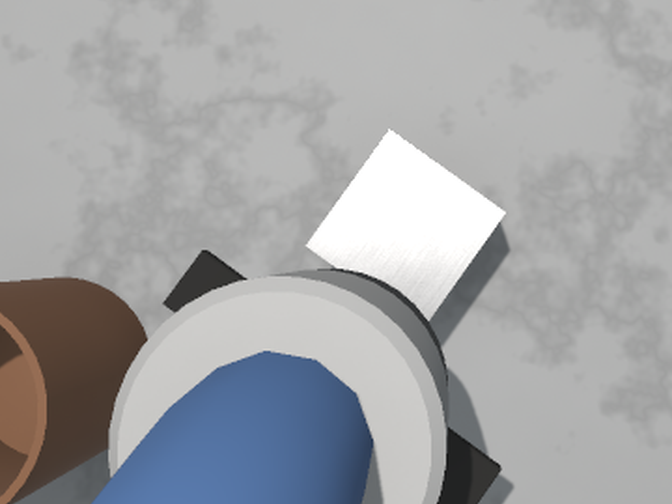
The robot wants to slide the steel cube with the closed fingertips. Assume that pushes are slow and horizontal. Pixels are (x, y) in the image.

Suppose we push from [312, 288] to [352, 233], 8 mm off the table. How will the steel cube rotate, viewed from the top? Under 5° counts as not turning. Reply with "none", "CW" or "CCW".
CW
